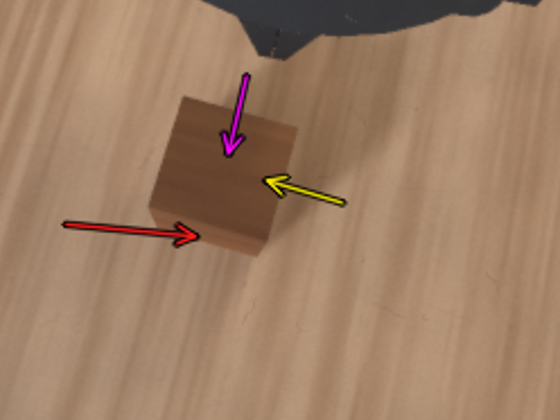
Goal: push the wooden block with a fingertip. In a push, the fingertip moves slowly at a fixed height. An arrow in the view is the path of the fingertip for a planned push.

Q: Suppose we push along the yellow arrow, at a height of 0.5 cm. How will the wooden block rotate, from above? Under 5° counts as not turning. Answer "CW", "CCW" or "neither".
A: CCW

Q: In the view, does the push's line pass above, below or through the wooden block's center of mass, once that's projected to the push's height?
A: Above it

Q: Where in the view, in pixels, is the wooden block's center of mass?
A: (222, 181)

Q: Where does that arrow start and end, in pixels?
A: From (342, 202) to (267, 180)
